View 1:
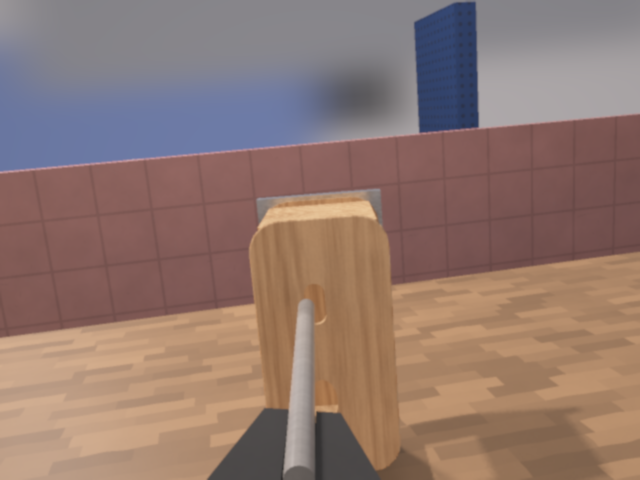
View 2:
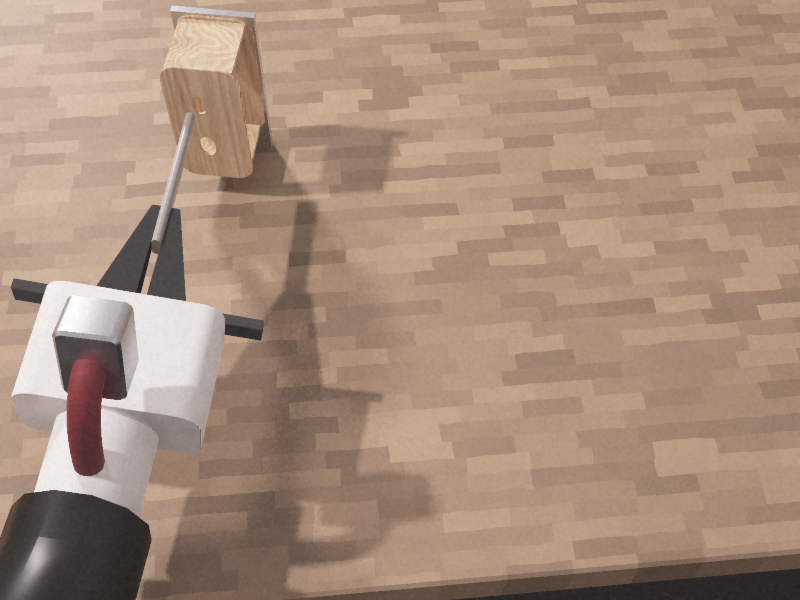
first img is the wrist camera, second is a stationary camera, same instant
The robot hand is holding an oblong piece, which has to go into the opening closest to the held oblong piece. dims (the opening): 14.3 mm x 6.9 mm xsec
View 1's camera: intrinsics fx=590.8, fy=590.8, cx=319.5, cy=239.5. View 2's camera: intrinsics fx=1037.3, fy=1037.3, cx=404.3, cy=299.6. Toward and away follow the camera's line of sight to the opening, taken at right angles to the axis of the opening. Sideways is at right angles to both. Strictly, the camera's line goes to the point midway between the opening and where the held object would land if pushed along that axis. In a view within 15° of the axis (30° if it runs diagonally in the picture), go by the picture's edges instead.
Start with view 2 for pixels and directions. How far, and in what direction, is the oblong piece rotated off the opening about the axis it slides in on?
9 degrees clockwise

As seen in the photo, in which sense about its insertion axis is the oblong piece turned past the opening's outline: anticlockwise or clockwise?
clockwise

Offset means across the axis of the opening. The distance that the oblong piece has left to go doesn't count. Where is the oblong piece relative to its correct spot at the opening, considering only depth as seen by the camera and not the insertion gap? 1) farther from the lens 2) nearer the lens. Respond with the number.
1

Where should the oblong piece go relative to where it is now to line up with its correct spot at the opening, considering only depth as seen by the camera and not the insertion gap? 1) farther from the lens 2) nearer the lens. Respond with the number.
2

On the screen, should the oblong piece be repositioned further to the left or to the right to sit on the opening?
It should be repositioned further to the right.
